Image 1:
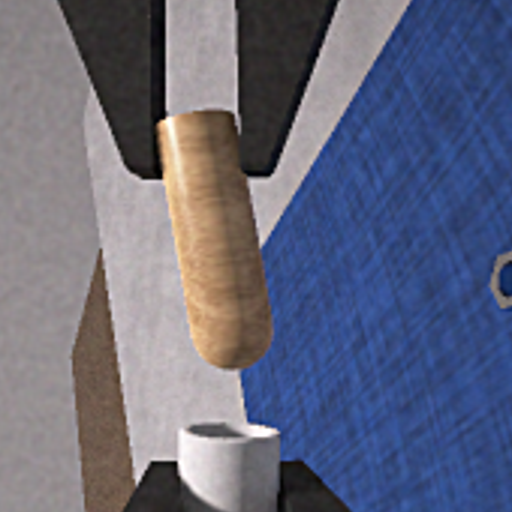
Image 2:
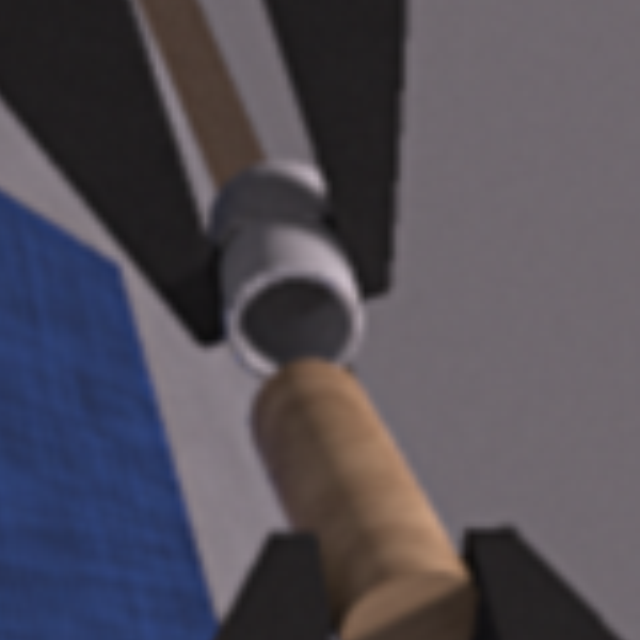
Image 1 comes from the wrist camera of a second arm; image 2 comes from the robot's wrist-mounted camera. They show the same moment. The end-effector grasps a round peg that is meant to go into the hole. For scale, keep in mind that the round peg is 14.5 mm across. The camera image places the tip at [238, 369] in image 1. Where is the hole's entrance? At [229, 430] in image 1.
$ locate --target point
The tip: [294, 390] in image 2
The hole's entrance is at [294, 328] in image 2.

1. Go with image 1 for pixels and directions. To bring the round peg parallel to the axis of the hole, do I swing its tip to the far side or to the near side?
far side
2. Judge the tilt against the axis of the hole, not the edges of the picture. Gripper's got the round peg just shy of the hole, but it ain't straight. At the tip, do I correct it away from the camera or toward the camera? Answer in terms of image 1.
Away
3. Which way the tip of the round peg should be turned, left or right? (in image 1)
It should be turned to the left.
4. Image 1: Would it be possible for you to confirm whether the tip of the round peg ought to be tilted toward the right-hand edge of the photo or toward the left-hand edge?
It ought to be tilted toward the left-hand edge.
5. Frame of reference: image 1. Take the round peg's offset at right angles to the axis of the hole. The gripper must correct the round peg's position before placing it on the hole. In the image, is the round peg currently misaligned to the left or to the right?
To the right
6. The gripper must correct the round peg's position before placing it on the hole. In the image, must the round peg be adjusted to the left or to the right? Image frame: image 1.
To the left
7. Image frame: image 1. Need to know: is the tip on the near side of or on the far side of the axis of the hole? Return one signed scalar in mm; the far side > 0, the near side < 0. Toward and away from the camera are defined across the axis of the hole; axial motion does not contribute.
2.8
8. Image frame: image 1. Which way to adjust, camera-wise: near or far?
Near.
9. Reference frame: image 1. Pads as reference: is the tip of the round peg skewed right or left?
right
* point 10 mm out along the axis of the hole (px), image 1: [231, 372]
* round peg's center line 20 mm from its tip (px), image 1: [219, 256]
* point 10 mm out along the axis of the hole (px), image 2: [301, 367]
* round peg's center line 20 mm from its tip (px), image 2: [340, 482]
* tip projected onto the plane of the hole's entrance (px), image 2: [287, 348]
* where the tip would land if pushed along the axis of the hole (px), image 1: [237, 427]
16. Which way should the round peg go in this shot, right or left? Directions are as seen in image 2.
It should go right.
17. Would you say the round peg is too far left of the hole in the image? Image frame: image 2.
Yes
